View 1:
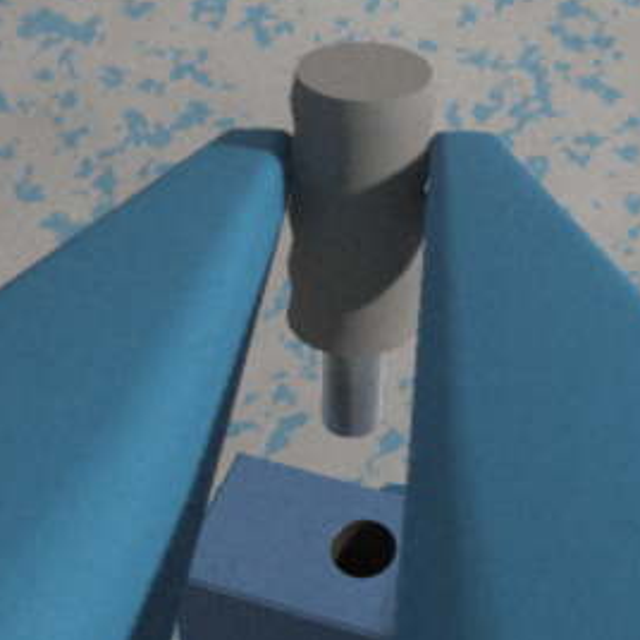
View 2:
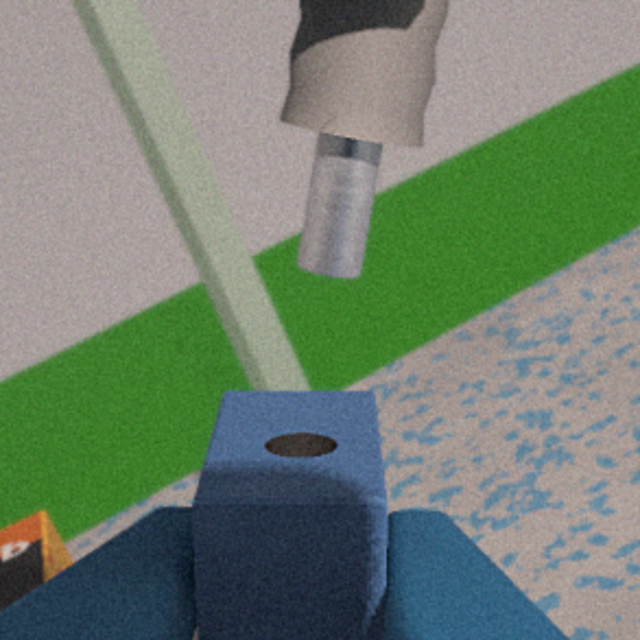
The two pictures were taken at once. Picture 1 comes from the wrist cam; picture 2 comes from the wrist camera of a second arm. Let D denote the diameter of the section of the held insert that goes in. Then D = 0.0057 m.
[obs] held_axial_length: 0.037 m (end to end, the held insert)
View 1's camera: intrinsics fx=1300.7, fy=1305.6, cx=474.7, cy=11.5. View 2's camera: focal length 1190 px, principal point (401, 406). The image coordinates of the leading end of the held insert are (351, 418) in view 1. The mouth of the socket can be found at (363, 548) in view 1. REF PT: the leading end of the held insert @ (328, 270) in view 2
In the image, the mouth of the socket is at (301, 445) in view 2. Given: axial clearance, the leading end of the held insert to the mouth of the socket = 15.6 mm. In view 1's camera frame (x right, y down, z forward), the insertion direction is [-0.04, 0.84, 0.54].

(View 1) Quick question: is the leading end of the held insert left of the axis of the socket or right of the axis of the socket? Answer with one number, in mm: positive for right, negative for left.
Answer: -1.1

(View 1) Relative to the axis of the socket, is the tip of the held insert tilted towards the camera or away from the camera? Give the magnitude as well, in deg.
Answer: Towards, 9 deg

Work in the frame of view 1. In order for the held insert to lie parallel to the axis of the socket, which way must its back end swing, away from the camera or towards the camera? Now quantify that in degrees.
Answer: Towards, 9 deg

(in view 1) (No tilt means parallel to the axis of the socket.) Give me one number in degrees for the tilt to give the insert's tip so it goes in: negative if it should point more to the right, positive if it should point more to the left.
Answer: -2°

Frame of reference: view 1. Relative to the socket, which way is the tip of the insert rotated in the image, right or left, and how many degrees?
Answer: Left, 2 degrees

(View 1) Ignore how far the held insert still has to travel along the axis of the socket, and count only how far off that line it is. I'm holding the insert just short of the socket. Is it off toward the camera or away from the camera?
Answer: It's off away from the camera.

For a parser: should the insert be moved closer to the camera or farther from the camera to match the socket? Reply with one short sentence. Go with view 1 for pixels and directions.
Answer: It should be moved closer to the camera.
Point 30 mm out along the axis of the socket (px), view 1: (362, 334)
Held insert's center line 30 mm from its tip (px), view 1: (361, 139)
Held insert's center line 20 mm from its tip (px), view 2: (367, 36)
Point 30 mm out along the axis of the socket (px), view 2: (297, 102)
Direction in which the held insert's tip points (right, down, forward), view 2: [-0.18, 0.94, 0.28]
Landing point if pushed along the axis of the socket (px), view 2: (328, 437)
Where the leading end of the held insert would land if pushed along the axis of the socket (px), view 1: (352, 522)

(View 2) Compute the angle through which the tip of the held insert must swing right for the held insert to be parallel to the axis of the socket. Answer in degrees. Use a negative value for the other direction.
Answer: 10

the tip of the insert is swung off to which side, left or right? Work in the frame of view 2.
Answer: left
